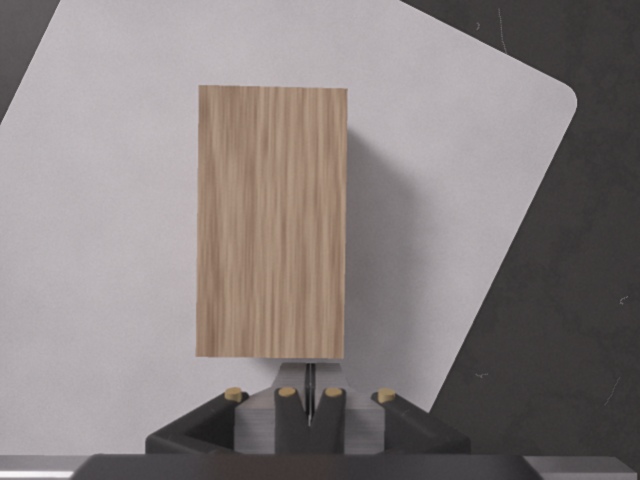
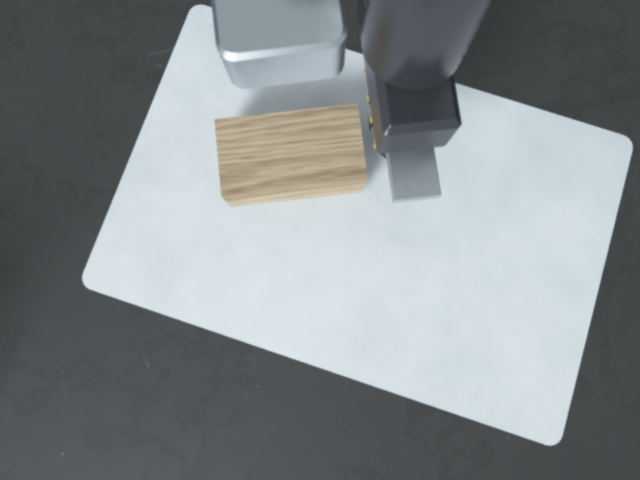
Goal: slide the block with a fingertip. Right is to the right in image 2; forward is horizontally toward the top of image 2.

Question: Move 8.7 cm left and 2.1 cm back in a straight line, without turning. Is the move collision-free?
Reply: No
